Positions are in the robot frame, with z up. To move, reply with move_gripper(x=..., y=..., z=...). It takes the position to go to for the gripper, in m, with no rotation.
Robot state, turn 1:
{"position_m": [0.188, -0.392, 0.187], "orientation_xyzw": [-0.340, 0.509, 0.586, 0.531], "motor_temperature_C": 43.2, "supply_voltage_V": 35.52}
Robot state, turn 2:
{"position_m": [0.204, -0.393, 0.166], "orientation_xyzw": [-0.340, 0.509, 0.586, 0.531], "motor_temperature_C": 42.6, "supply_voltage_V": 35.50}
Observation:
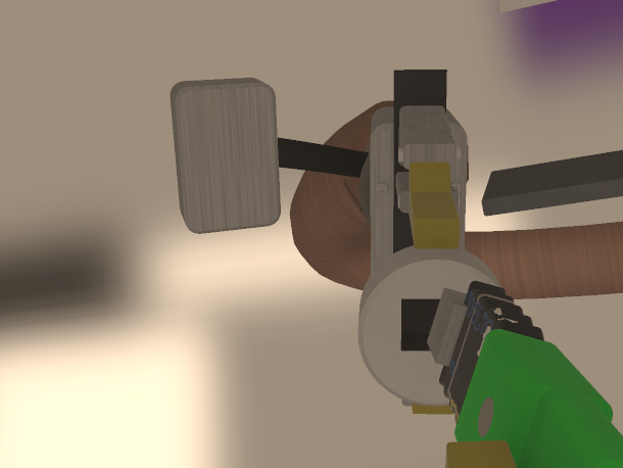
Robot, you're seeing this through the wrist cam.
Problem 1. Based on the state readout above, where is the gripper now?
[0.204, -0.393, 0.166]
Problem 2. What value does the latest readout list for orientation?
[-0.340, 0.509, 0.586, 0.531]
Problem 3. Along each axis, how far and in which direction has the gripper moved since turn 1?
[0.016, -0.001, -0.021]
